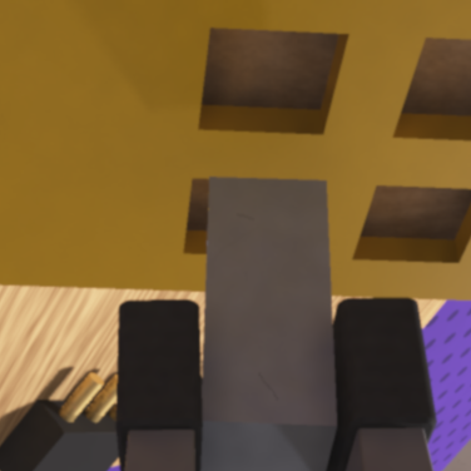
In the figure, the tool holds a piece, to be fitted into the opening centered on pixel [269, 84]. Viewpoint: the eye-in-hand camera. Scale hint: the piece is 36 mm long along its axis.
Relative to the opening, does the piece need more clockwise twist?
Yes.
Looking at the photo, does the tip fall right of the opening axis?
No
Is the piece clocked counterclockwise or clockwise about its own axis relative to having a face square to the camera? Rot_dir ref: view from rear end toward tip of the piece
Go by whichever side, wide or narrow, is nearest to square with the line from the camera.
Clockwise
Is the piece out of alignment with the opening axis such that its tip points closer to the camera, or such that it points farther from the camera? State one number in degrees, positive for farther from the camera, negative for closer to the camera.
1
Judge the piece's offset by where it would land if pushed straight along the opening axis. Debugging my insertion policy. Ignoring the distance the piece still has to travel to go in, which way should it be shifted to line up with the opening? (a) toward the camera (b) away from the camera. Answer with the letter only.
a
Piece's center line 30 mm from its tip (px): [264, 410]
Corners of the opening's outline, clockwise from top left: [210, 27], [349, 34], [323, 134], [198, 129]
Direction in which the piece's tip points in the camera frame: [0.05, -0.84, 0.54]
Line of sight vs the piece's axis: 49°
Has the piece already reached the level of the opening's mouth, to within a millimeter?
No
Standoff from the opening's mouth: 11 mm
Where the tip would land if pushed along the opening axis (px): [259, 158]
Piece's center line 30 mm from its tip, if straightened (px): [277, 411]
